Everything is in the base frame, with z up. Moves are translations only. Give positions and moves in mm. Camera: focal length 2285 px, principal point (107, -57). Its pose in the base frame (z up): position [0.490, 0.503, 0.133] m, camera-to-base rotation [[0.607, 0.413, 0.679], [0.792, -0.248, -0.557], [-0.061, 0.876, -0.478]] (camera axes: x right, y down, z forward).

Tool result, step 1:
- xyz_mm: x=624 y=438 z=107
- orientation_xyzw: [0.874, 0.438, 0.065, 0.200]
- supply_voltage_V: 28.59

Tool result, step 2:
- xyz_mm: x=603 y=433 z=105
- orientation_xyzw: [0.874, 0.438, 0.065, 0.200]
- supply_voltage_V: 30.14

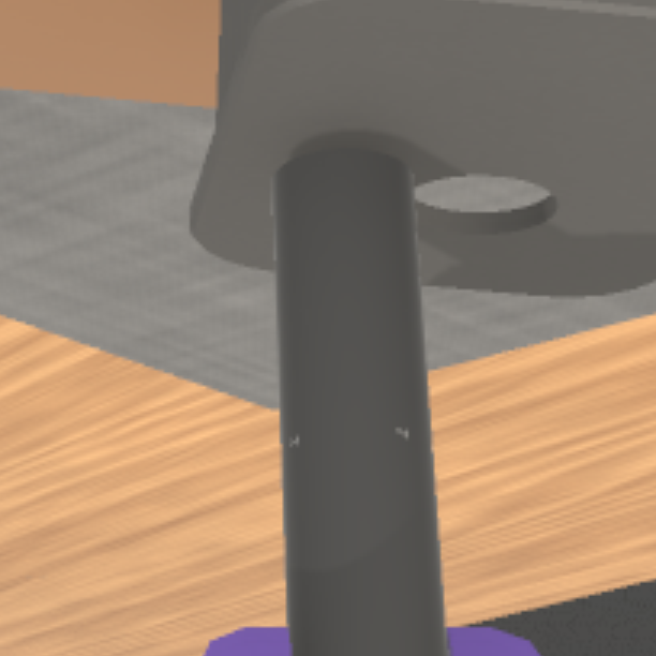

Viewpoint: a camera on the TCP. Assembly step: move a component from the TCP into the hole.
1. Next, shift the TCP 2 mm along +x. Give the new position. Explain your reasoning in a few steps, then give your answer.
Now at x=603 y=433 z=105
Move by x=2 y=0 z=0
x: 603 + 2 = 605
y: 433 + 0 = 433
z: 105 + 0 = 105
Final answer: x=605 y=433 z=105
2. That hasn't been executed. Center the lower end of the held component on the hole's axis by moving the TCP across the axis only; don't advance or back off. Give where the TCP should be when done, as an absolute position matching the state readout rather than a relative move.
x=615 y=436 z=105
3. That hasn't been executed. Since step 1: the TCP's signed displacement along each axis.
x=-21 y=-5 z=-2
